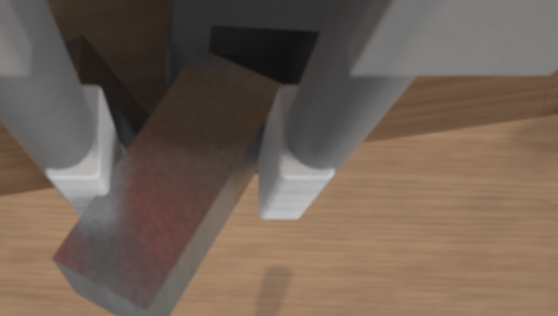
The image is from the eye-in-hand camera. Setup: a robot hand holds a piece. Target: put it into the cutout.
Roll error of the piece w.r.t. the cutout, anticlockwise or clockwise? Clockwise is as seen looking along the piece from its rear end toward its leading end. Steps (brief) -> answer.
Across its leading end, its midline runs from (198, 80) to (279, 117)
Matched to the cutout, that would run from (198, 78) to (278, 119)
So it's rolled about 4° anticlockwise
Answer: anticlockwise

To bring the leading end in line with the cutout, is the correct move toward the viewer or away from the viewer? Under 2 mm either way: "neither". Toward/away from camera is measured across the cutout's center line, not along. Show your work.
Leading end at (238, 98), cutout at (256, 70)
Gap along the axis ≈ 7.9 mm
Pushed straight in, it lands at (237, 72)
Its miss has a component of 0.1 px away from the viewer
Scale that way ≈ 3.23 px/mm
Offset = 0.1 / 3.23 = 0.0 mm
Answer: neither

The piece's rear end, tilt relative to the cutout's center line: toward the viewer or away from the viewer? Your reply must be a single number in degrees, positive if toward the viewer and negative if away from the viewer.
-1

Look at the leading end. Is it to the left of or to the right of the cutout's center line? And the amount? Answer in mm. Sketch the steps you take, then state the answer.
Leading end at (238, 98), cutout at (256, 70)
Gap along the axis ≈ 7.9 mm
Pushed straight in, it lands at (237, 72)
Its miss has a component of 19.5 px to the left
Scale that way ≈ 4.29 px/mm
Offset = 19.5 / 4.29 = 4.5 mm
Answer: left, 4.5 mm

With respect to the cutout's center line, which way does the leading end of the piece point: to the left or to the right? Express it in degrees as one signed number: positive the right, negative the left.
30
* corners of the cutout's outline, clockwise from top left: (211, 25), (320, 31), (294, 108), (201, 103)
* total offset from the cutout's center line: 4.5 mm
